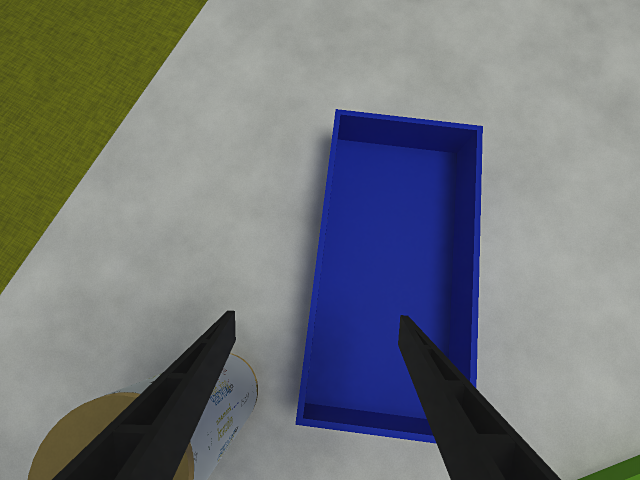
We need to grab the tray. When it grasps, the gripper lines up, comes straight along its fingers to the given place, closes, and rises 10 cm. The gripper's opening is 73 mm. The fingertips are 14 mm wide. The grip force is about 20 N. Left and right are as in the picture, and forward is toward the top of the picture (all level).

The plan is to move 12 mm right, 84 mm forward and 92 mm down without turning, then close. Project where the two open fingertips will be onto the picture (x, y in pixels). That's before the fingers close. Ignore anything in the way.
[286, 207] and [381, 210]

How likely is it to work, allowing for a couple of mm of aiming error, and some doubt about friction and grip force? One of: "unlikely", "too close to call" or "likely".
likely

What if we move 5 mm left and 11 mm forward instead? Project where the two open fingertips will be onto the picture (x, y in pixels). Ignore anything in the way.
[225, 301] and [387, 306]

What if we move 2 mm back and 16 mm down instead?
[242, 328] and [391, 332]

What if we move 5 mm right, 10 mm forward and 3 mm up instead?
[245, 303] and [409, 307]

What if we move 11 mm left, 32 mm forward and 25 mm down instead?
[229, 262] and [365, 266]

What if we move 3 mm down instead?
[236, 325] and [397, 329]

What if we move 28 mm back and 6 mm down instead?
[236, 390] and [399, 394]

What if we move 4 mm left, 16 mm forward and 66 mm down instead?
[254, 296] and [367, 299]

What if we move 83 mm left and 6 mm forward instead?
[50, 311] and [213, 316]
